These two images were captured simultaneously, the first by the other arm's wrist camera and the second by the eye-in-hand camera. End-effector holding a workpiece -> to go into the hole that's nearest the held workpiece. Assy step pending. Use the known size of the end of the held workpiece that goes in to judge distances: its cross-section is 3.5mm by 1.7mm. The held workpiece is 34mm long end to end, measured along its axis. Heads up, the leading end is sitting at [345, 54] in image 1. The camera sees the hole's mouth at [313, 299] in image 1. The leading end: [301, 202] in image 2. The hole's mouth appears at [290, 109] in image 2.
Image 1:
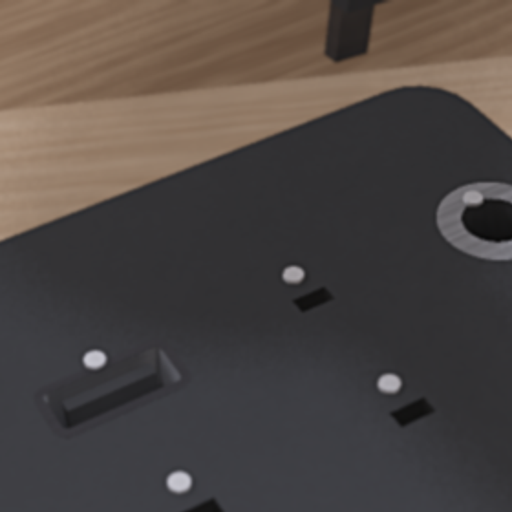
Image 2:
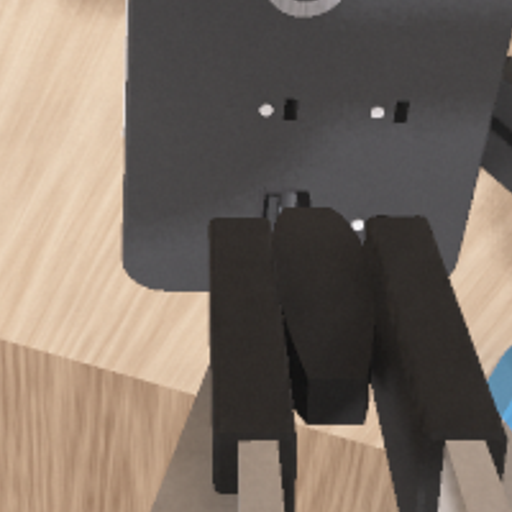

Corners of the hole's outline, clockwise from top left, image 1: [291, 300], [324, 286], [335, 298], [302, 313]
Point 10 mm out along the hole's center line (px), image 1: [317, 223]
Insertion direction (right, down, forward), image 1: [0.03, 0.59, 0.81]
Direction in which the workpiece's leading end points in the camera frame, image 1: [-0.05, 0.66, 0.75]
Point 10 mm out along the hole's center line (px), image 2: [299, 150]
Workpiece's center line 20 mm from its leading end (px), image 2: [319, 305]
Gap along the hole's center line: 25 mm
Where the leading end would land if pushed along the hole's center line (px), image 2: [278, 90]
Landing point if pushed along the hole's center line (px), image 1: [331, 273]
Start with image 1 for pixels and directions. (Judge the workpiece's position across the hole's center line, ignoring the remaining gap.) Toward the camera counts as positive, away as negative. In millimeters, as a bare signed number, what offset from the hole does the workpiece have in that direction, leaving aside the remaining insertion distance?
-4
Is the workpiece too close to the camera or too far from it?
Too far
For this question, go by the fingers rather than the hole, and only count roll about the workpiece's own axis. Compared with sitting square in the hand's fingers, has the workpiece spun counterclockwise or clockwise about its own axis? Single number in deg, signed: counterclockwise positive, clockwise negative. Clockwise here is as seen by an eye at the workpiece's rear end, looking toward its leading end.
0
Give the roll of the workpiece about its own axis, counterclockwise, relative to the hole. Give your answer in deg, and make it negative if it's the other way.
4
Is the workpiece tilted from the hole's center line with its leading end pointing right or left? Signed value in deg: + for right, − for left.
-4
